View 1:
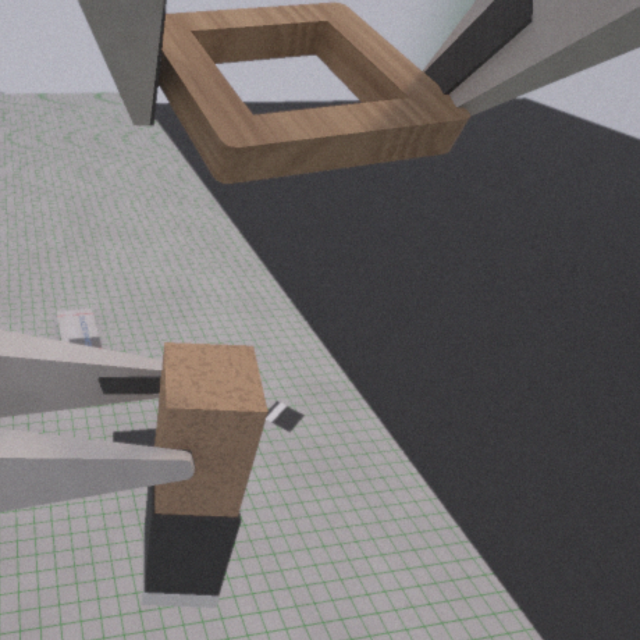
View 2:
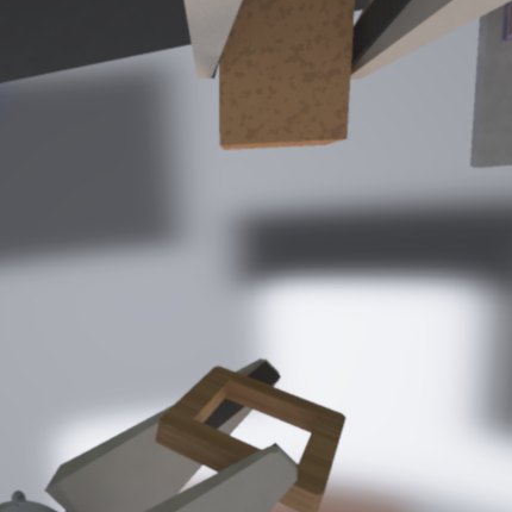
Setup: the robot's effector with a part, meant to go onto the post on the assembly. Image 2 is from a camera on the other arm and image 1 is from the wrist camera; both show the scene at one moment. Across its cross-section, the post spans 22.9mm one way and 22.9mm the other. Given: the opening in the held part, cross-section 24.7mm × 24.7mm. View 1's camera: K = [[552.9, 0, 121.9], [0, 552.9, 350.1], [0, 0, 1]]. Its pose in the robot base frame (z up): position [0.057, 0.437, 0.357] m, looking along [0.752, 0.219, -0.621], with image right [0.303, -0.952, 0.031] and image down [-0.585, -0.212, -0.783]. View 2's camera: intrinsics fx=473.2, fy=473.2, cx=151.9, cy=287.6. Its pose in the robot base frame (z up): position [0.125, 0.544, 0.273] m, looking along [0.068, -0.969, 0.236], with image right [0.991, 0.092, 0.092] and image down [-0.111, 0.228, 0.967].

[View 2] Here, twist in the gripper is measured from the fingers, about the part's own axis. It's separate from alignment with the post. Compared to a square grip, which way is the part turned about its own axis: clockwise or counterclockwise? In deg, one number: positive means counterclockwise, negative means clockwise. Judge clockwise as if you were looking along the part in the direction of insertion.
18
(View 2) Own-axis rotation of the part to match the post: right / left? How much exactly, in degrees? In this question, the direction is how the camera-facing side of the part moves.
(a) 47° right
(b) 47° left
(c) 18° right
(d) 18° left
c
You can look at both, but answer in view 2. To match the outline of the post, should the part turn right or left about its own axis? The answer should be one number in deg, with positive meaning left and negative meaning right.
-18
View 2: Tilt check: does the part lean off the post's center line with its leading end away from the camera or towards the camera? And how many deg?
towards, 2°
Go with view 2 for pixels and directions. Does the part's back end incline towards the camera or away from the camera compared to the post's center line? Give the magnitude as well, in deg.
away, 2°
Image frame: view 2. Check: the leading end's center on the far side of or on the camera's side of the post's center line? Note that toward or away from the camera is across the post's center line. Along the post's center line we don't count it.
far side
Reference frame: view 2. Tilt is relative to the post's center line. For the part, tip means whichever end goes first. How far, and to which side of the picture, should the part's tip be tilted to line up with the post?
12° to the left
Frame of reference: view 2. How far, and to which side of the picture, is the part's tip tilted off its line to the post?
12° to the right
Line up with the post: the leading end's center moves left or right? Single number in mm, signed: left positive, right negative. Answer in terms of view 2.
-3.0
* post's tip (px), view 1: (212,374)
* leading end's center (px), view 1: (283,98)
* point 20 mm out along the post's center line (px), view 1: (224,308)
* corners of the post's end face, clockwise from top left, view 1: (164,342), (253,345), (268,412), (166,407)
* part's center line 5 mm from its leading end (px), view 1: (292,67)
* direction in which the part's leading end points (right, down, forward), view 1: [-0.05, 0.59, 0.80]
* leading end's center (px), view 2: (258,416)
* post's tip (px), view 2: (277,145)
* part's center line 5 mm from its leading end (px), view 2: (254,434)
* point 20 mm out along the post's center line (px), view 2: (275,240)
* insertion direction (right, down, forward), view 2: [-0.04, -0.97, -0.24]
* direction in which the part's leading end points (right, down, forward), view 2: [0.16, -0.94, -0.31]
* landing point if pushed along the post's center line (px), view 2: (262,146)
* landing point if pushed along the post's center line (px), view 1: (225,383)
